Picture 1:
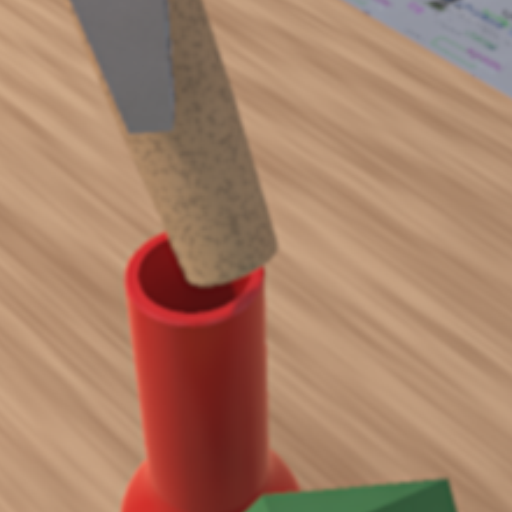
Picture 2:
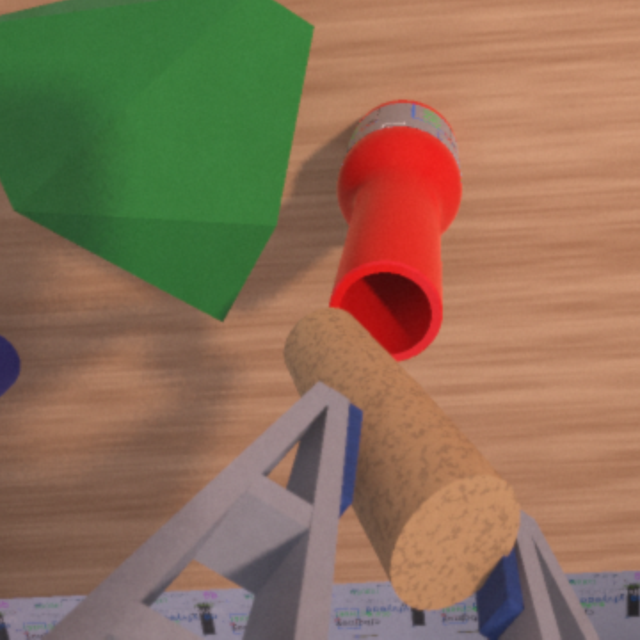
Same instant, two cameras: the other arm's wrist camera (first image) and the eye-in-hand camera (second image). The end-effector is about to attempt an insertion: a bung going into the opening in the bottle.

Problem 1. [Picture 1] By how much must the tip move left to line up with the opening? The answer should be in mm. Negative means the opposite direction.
+5.0
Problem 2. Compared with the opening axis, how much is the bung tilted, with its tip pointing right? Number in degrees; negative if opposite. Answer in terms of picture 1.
+16.1
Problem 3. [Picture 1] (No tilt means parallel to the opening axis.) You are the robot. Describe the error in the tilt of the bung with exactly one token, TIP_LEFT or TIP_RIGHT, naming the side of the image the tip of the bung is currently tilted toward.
TIP_RIGHT
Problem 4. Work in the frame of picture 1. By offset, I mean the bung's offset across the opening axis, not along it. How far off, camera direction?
7.4 mm too close to the camera.
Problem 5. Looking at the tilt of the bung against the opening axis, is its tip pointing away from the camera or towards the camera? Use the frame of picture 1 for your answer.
Towards
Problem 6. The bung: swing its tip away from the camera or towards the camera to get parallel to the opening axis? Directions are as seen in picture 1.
Away
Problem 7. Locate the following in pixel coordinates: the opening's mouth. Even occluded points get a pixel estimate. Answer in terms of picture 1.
(194, 271)
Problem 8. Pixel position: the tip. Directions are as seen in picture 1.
(232, 260)
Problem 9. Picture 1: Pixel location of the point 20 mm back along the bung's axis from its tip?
(177, 115)
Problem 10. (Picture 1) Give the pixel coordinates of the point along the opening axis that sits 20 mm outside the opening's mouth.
(186, 158)
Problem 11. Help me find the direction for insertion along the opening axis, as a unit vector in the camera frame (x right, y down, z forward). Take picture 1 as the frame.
[-0.01, 0.74, 0.68]
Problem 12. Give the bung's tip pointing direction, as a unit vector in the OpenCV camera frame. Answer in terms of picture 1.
[0.31, 0.89, 0.35]
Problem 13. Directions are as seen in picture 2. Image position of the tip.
(322, 345)
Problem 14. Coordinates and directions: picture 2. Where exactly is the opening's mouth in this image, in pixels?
(385, 314)
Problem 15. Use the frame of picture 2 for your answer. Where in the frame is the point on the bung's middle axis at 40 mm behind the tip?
(453, 535)
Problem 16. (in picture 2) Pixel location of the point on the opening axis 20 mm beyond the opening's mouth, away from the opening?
(376, 391)
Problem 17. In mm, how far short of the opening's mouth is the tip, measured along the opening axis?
9.2 mm
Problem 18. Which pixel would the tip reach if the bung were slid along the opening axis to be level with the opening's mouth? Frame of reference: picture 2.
(330, 313)
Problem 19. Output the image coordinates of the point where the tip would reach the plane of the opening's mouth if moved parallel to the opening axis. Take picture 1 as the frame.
(235, 310)
